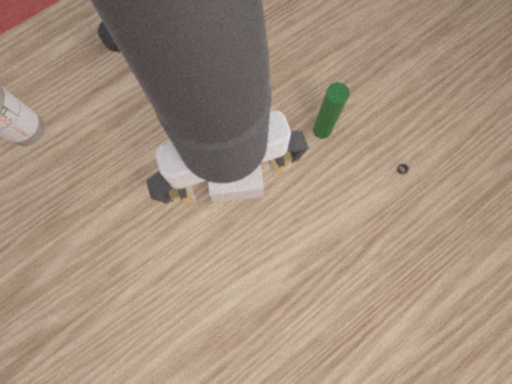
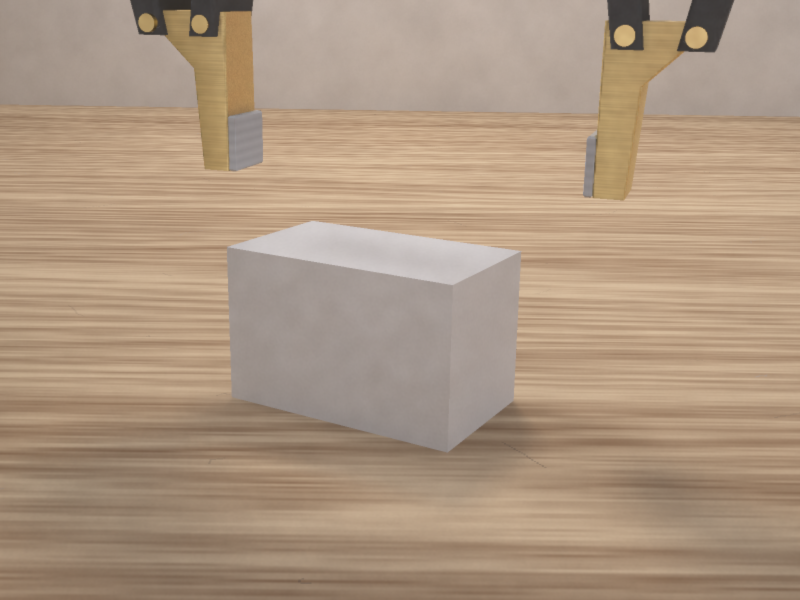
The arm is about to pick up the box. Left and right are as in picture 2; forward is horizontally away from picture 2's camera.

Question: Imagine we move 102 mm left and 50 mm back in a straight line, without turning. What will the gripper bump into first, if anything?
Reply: The cylinder
